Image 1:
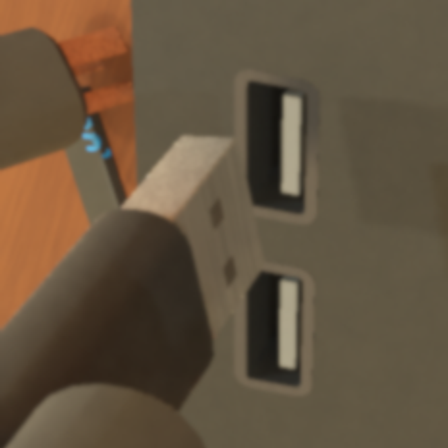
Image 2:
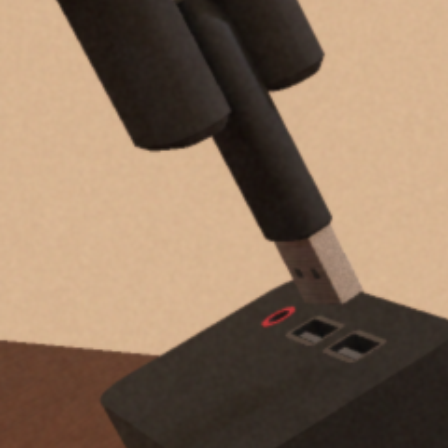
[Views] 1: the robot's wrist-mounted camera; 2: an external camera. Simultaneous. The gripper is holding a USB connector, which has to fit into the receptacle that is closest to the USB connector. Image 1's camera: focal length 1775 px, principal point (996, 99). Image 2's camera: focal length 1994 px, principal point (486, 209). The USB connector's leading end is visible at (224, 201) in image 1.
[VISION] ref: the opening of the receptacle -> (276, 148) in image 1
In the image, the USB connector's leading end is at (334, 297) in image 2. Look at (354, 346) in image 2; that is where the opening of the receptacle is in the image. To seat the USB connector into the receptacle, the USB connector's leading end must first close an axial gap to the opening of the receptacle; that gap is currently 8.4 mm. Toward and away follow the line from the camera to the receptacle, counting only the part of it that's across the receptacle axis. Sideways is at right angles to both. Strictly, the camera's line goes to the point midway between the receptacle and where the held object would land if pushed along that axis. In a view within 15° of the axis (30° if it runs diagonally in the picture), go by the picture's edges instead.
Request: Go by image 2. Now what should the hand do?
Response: Roll the USB connector 11 degrees clockwise, as seen from its back end. Move the USB connector 0.8 mm to the left. Then push it straight in.
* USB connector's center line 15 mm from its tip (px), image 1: (138, 315)
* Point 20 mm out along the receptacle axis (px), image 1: (170, 290)
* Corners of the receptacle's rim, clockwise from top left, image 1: (246, 79), (307, 91), (304, 215), (246, 204)
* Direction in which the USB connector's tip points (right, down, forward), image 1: [0.03, -0.49, 0.87]
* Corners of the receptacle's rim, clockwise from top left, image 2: (327, 349), (353, 333), (381, 343), (354, 360)
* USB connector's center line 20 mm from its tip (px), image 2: (276, 184)
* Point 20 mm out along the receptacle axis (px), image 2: (296, 235)
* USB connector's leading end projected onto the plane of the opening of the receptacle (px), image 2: (358, 343)
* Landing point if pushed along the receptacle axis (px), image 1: (266, 145)
